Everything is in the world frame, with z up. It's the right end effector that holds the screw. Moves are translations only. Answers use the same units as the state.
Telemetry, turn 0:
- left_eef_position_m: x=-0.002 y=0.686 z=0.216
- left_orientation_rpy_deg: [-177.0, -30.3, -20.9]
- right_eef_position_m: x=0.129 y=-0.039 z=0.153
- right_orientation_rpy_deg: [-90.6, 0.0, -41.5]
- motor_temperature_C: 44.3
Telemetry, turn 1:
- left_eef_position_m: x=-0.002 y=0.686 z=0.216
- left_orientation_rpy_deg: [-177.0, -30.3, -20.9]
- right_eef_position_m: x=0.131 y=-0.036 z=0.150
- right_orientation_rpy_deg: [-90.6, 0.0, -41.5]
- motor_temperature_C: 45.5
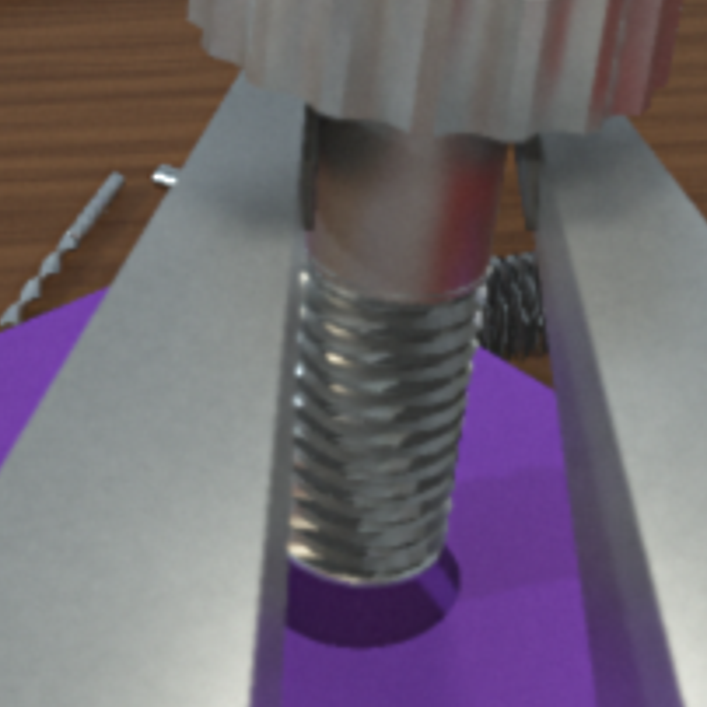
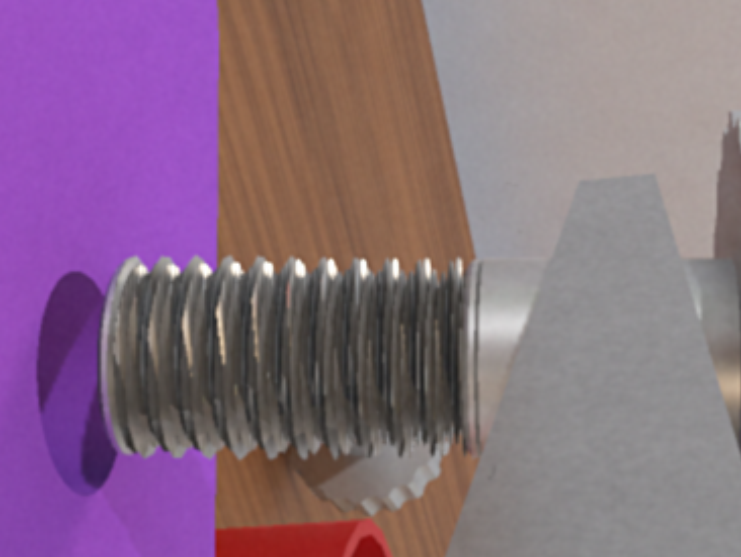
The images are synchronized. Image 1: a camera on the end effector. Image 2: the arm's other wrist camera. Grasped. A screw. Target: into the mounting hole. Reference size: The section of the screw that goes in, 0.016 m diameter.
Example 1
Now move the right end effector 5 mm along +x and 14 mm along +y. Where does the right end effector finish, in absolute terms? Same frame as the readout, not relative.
x=0.136 y=-0.022 z=0.150

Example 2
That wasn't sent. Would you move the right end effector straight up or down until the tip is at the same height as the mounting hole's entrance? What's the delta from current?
x=0.000 y=0.000 z=-0.003
